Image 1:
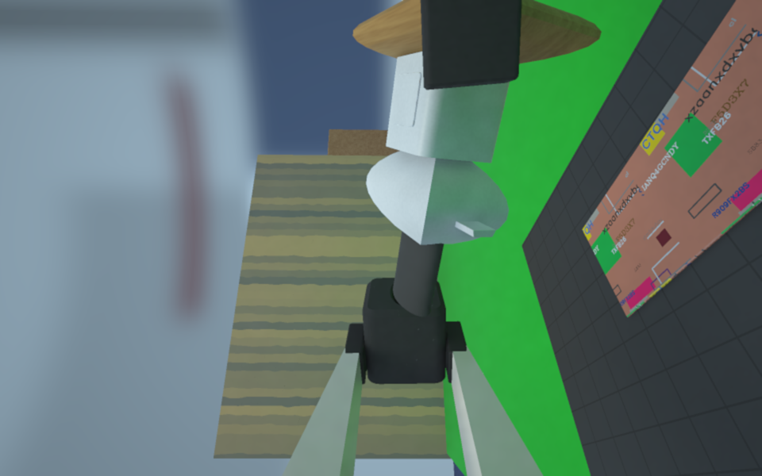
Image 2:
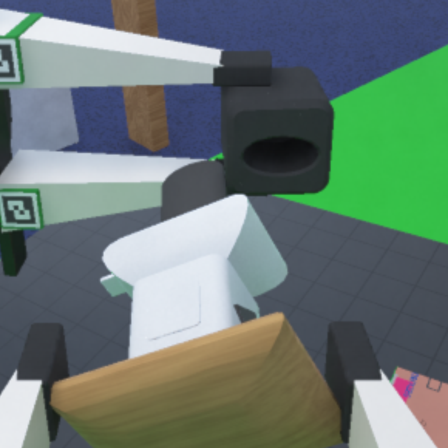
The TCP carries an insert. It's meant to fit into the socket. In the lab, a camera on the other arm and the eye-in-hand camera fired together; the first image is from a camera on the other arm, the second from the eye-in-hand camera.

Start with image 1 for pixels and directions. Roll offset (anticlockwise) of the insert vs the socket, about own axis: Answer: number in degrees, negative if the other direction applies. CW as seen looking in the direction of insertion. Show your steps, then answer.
Across its tip, its midline runs from [398, 302] to [422, 300]
Matched to the socket, that would run from [397, 299] to [424, 303]
So it's rolled about 25° anticlockwise
So: 25

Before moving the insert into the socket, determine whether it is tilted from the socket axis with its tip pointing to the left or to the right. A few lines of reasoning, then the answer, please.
Tip at [410, 301]
50 mm back along its center line: [435, 158]
If it were straight, that would be at [406, 157]
The difference has a component of 29.1 px to the right
At about 3.26 px/mm, that's 29.1 / 3.26 = 8.9 mm
Its rear end leans asin(8.9 / 50) = 10° that way, so its tip points to the left
So: Left

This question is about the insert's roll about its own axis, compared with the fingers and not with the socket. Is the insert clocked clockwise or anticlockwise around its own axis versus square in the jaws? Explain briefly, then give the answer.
Across its tip, its midline runs from [398, 302] to [422, 300]
Square in the fingers, that would run from [397, 299] to [424, 303]
So it's rolled about 25° anticlockwise
So: Anticlockwise

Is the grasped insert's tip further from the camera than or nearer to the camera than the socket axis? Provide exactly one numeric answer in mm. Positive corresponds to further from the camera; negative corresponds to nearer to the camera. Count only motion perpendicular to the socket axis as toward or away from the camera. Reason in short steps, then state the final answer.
Image 1: tip at [410, 301], socket at [407, 291]
Image 2: tip at [192, 176], socket at [280, 156]
Let g be the gap along the axis, d the offset away from image 1's camera, and s the offset to the right in image 1
s ≈ 1.3 mm
In image 1 it looks -3.6 mm out along the axis: 0.89 g + 0.46 d = -3.6
In image 2 it looks -28.2 mm across the axis (right is positive): 0.95 d - 0.31 s = -28.2
Solving: g = 11.1 mm, d = -29.3 mm
So: -29.3
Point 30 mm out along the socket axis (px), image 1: [404, 226]
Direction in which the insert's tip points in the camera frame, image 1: [-0.13, 0.94, 0.32]
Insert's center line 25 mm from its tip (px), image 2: [194, 229]
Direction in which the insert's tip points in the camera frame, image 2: [0.04, -0.59, 0.81]
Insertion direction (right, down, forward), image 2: [0.06, -0.43, 0.90]
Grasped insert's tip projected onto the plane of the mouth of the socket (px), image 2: [191, 160]
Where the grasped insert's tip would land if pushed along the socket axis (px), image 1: [411, 328]
